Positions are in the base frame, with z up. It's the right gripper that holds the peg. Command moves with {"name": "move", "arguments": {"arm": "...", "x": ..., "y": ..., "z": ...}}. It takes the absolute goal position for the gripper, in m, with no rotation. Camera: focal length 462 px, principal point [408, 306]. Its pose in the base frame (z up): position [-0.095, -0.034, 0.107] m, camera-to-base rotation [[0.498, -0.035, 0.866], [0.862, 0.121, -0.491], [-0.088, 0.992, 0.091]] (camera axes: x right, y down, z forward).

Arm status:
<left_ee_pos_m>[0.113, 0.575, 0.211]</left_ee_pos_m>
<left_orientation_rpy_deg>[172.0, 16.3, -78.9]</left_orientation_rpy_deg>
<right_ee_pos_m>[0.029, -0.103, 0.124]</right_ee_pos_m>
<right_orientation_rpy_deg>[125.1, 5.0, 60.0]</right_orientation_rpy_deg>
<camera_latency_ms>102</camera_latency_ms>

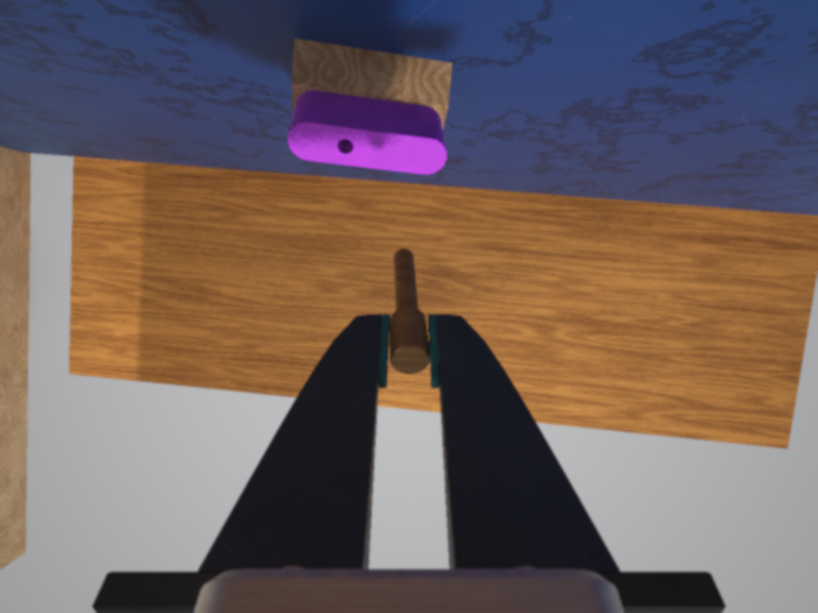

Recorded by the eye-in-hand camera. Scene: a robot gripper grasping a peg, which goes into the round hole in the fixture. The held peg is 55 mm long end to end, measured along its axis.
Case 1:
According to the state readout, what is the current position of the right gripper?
[0.029, -0.103, 0.124]
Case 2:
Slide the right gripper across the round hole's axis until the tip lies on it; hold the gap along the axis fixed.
{"name": "move", "arguments": {"arm": "right", "x": 0.014, "y": -0.124, "z": 0.126}}
